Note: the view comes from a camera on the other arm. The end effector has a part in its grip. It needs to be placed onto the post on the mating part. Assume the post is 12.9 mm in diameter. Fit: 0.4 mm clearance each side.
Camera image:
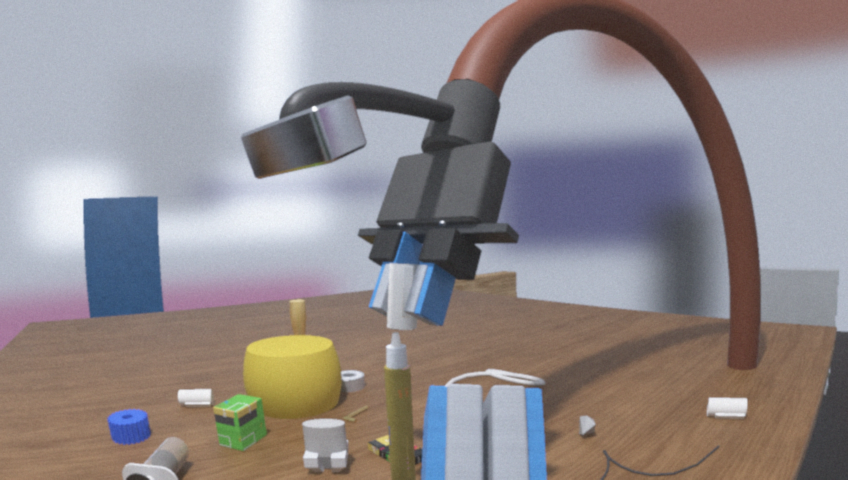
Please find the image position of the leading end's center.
(402, 327)
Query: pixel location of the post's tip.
(395, 333)
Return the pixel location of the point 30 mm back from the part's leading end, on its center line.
(404, 277)
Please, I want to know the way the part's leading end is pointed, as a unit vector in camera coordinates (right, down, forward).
[-0.04, 1.00, -0.05]
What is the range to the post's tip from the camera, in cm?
27.8 cm
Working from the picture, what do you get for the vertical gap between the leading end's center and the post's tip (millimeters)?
3.7 mm
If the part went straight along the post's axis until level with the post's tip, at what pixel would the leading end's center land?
(402, 333)
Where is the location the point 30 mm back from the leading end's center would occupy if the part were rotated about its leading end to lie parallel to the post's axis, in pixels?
(399, 277)
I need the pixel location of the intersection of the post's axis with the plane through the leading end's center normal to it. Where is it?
(395, 327)
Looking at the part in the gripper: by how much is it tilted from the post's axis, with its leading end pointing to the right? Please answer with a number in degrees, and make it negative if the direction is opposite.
-5
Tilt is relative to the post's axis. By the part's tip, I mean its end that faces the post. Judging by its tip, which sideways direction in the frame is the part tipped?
Left
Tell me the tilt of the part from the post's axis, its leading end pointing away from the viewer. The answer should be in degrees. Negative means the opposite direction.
-4
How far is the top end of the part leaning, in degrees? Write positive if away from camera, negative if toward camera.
+4°
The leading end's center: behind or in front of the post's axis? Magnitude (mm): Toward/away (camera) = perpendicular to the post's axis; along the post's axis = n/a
Can't tell exactly from this view: probably between 8.0 mm in front and 4.0 mm behind. I'd look again from closer, or from another side.
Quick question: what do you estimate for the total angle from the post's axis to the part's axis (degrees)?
7°
